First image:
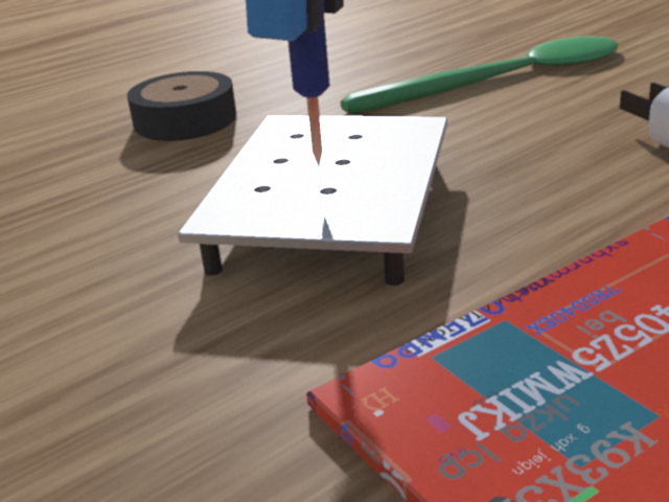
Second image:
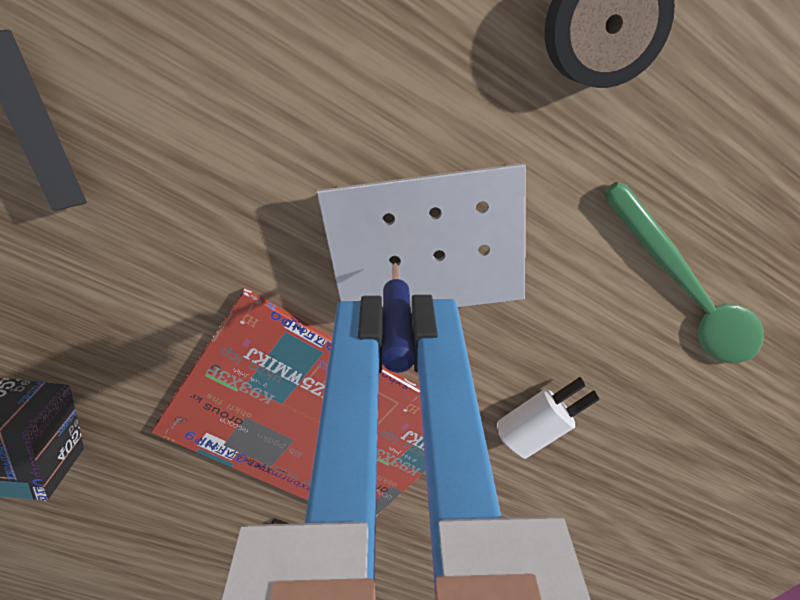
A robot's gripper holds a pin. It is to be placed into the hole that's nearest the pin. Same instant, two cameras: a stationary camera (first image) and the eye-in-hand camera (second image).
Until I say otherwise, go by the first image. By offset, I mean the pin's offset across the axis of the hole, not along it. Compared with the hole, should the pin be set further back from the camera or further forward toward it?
Further forward
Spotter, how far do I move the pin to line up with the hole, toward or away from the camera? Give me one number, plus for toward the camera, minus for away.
+1.0 mm
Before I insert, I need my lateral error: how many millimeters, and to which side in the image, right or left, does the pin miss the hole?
2.0 mm, left
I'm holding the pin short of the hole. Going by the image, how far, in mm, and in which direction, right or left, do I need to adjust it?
2.0 mm, right
